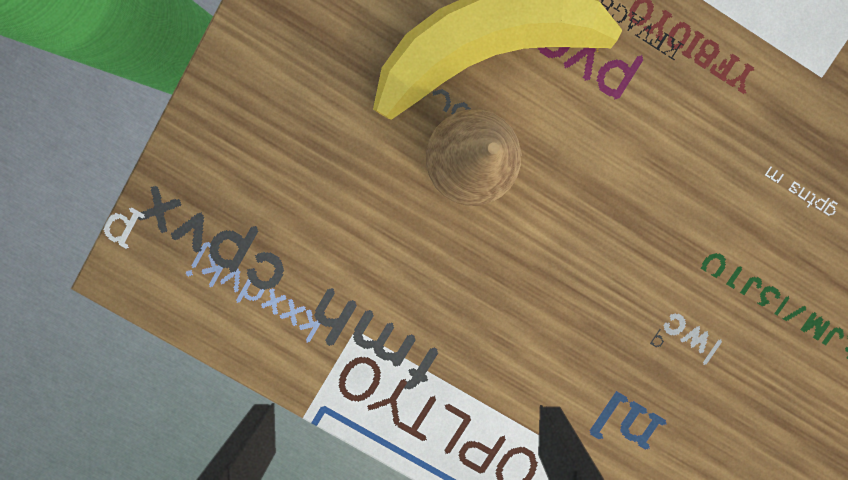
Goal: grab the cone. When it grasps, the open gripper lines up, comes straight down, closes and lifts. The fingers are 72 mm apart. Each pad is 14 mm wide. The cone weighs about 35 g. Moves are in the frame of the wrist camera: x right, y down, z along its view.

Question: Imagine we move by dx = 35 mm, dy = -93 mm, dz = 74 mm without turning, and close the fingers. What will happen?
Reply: It's held firmly, and lifts cleanly.

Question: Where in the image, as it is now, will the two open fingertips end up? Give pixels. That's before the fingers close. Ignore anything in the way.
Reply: (410, 142) and (579, 143)

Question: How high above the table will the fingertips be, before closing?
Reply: 55 mm

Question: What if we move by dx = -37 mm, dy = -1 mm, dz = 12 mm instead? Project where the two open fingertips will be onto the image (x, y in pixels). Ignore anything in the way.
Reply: (162, 409) and (404, 411)

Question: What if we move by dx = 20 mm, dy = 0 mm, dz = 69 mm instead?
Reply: (374, 363) and (547, 364)
